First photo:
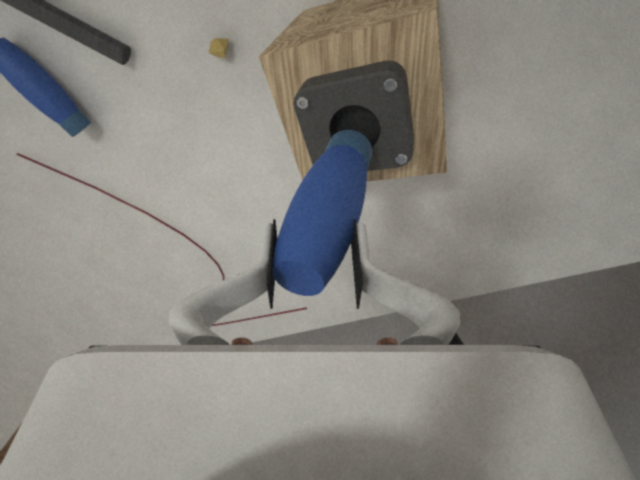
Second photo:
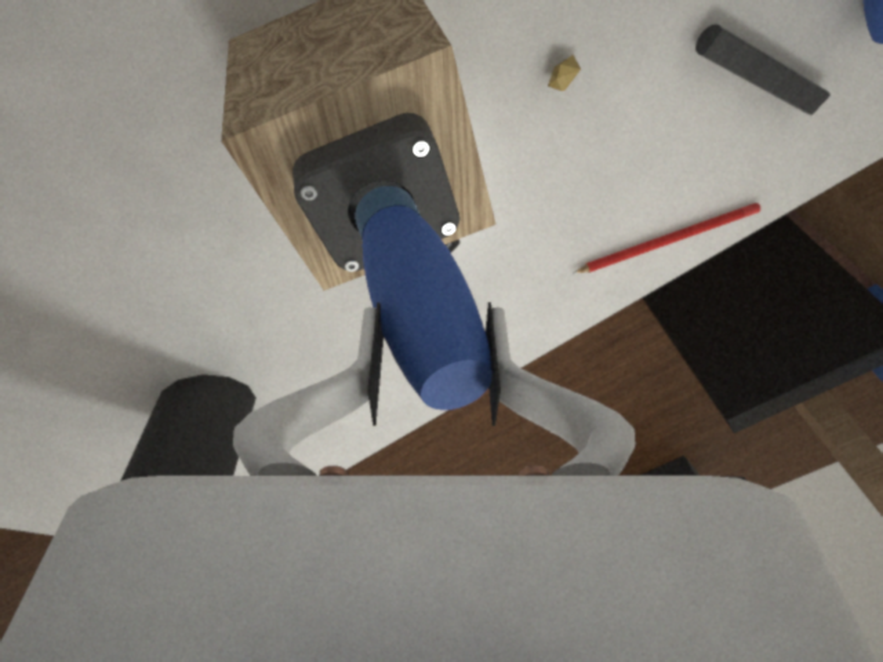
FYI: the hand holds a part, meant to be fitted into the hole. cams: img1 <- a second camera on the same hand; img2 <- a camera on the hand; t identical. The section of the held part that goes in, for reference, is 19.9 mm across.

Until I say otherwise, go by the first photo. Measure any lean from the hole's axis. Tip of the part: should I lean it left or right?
Left.

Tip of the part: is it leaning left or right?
Right.
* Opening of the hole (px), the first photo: (354, 130)
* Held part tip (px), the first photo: (350, 149)
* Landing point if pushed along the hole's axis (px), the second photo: (381, 198)
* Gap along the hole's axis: 0.0080 m
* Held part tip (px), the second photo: (385, 212)

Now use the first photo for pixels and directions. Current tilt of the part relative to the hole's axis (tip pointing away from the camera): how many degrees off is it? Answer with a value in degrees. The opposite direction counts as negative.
-4

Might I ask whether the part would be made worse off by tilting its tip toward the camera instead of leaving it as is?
Yes
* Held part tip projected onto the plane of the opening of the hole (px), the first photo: (353, 140)
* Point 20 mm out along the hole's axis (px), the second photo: (391, 247)

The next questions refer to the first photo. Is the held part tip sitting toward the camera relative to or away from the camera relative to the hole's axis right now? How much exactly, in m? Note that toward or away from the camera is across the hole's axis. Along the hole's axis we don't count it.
Away, 0.0049 m

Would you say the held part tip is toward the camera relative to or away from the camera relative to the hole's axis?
Away
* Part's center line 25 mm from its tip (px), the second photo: (404, 257)
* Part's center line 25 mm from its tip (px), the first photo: (336, 183)
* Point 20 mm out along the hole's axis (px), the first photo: (347, 153)
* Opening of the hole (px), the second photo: (381, 210)
